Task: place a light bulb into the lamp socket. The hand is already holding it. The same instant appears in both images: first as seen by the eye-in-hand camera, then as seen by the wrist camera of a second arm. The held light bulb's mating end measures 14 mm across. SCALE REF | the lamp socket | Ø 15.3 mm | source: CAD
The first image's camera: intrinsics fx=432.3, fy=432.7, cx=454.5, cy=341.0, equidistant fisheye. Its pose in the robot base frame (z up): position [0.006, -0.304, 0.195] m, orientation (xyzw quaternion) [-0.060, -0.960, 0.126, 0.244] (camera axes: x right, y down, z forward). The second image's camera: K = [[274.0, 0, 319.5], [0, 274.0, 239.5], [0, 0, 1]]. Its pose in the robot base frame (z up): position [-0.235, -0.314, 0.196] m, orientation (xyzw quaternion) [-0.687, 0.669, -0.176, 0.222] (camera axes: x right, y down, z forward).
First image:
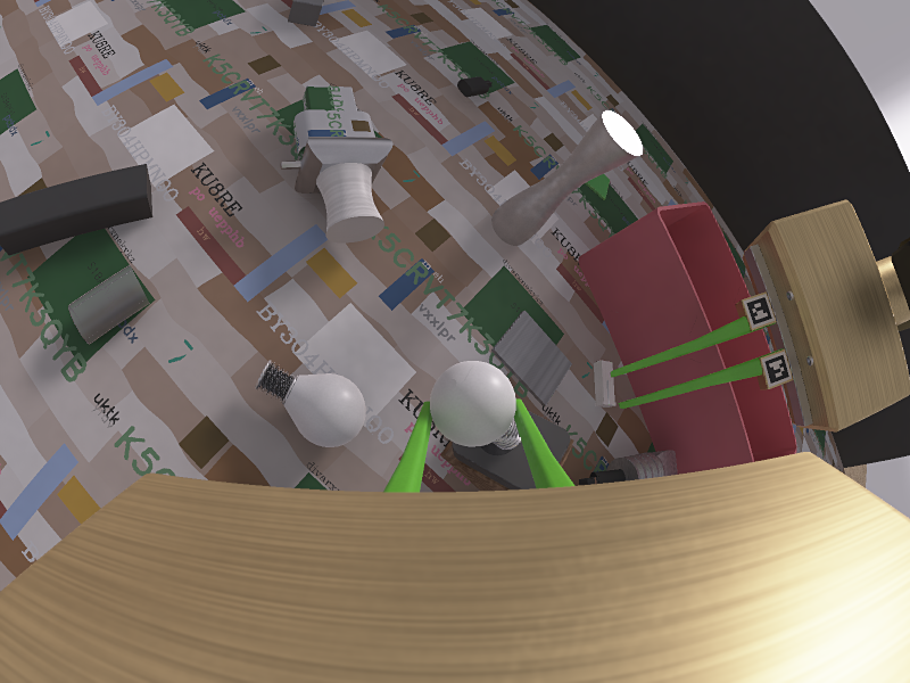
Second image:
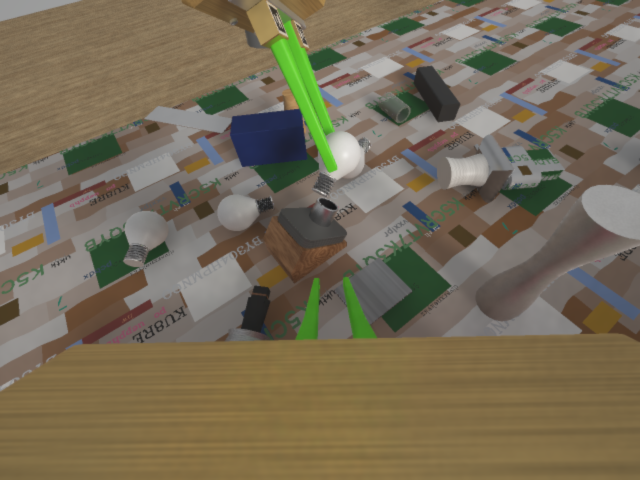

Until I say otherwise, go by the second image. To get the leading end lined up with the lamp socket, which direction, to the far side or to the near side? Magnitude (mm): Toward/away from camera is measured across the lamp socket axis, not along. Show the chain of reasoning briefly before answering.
The second image: leading end at (319, 193), lamp socket at (328, 204)
The first image: leading end at (509, 434), lamp socket at (498, 422)
Let g be the gap along the axis, d the offset away from the second image's camera, and s the offset to the right in the second image
s ≈ -9.3 mm
In the second image it looks 3.9 mm out along the axis: 0.92 g + 0.39 d + 0.01 s = 3.9
In the first image it looks 5.0 mm across the axis (right is positive): -0.99 d - 0.15 s = 5.0
Solving: g = 5.9 mm, d = -3.6 mm
=> far side, 3.6 mm
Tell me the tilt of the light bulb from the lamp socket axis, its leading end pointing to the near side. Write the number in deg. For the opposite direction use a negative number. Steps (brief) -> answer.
If it were straight, the light bulb would be seen about 68° from end-on
It's seen about 96° from end-on
Its tail end leans 96 - 68 = 28° to the far side, so its leading end points to the near side
=> 28
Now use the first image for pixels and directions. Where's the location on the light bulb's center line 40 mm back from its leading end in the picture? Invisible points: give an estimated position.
(461, 394)
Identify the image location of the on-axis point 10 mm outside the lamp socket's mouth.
(499, 411)
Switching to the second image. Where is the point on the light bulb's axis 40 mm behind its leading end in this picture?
(343, 144)
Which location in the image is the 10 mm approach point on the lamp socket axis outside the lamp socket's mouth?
(334, 192)
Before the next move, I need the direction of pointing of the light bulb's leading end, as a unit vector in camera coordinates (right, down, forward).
[-0.44, 0.89, 0.04]
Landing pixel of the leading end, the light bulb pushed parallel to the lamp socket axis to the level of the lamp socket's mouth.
(316, 199)
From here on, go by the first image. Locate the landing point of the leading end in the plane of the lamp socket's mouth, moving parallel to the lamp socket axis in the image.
(508, 440)
